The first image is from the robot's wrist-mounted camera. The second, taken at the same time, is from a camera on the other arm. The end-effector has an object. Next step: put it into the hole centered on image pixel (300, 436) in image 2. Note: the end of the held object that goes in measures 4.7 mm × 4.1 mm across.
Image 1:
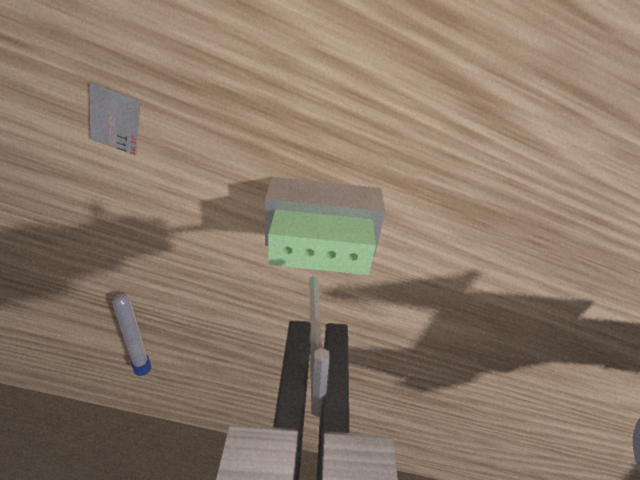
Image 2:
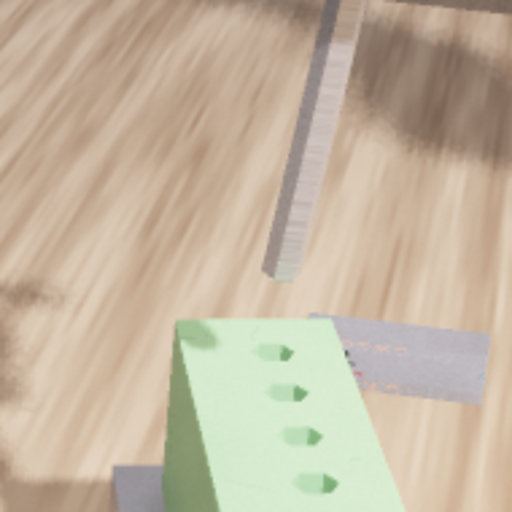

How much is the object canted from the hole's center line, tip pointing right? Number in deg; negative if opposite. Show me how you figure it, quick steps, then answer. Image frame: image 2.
Tip at (280, 274)
30 mm back along its center line: (338, 34)
If it were straight, that would be at (302, 24)
The difference has a component of 36.3 px right
At about 8.92 px/mm, that's 36.3 / 8.92 = 4.1 mm
Its rear end leans asin(4.1 / 30) = 8° that way, so its tip points left
So: -8
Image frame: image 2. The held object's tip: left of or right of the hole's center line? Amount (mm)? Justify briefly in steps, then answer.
Tip at (280, 274), hole at (300, 436)
Gap along the axis ≈ 16.3 mm
Pushed straight in, it lands at (268, 405)
Its miss has a component of 34.4 px left
Scale that way ≈ 8.71 px/mm
Offset = 34.4 / 8.71 = 3.9 mm
So: 3.9 mm left
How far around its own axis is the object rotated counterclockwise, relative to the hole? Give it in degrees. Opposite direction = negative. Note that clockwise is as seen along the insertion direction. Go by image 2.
2
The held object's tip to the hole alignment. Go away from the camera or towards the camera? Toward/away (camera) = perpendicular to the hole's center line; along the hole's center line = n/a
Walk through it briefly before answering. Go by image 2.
Image 2: tip at (280, 274), hole at (300, 436)
Image 1: tip at (313, 279), hole at (331, 254)
Let g be the gap along the axis, d the offset away from image 2's camera, and s the offset to the right in image 2
s ≈ -4.0 mm
In image 2 it looks 17.7 mm out along the axis: 0.9 g + 0.44 d = 17.7
In image 1 it looks -7.9 mm across the axis (right is positive): -0.97 d + 0.26 s = -7.9
Solving: g = 16.2 mm, d = 7.1 mm
So: Towards
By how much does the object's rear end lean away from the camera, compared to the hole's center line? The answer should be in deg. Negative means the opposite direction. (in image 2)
-3
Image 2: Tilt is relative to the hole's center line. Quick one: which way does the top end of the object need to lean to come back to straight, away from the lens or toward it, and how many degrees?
Away from the lens, 3°
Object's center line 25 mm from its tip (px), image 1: (314, 315)
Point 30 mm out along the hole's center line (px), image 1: (329, 298)
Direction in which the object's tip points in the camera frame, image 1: [-0.04, -0.52, 0.85]
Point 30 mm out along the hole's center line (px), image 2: (323, 186)
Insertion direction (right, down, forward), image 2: [-0.10, 0.98, 0.19]
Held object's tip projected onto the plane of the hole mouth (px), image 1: (315, 257)
